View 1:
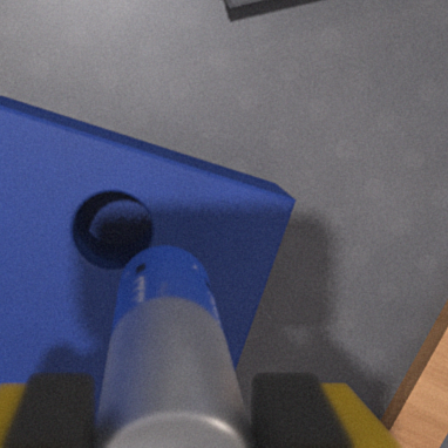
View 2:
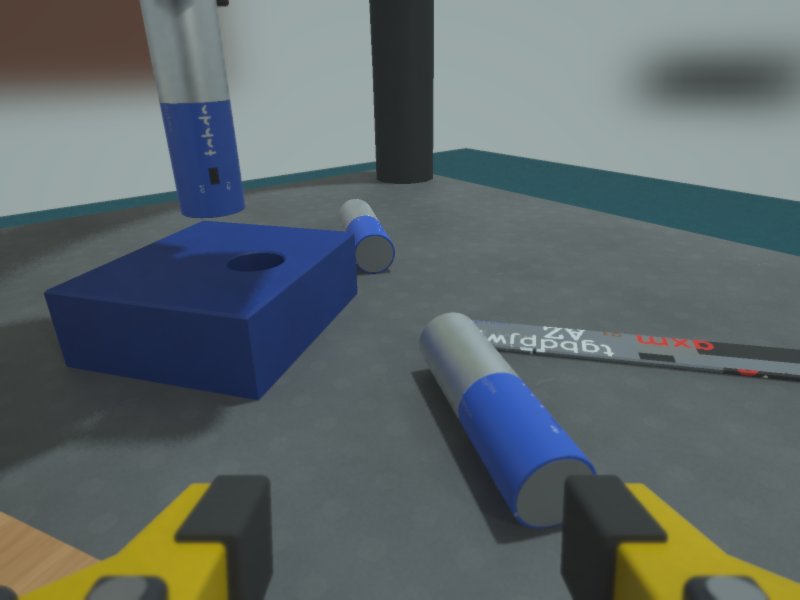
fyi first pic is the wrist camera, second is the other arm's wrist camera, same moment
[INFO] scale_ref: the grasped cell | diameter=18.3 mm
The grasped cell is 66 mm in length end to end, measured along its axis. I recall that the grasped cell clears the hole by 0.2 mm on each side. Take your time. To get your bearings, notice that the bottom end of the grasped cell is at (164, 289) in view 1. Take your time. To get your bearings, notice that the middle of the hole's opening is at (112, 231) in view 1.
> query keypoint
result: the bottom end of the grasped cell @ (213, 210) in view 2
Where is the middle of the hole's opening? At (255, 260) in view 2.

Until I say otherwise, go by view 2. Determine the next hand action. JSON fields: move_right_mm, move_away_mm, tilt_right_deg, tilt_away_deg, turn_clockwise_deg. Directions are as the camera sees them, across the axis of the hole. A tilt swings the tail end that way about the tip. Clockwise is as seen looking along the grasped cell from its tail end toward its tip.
{"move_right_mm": 10.3, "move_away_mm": 9.2, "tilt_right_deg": 0, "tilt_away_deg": 0, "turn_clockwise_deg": 0}
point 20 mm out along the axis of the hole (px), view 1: (105, 254)
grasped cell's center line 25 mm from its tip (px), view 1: (167, 339)
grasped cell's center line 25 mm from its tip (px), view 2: (199, 122)
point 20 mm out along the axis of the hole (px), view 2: (247, 201)
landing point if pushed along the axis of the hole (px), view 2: (224, 274)
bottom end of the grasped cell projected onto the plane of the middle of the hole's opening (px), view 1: (162, 261)

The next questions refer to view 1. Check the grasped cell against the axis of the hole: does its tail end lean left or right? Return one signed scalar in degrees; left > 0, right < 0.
0.0
